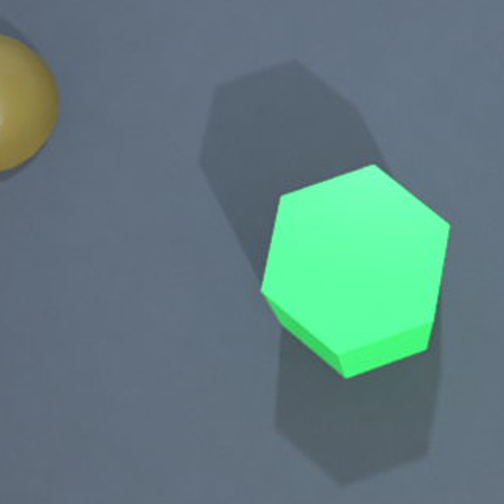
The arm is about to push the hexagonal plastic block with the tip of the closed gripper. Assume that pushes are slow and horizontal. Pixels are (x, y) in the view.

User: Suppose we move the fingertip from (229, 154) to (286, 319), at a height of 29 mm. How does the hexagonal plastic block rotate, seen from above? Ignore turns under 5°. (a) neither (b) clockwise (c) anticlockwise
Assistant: c
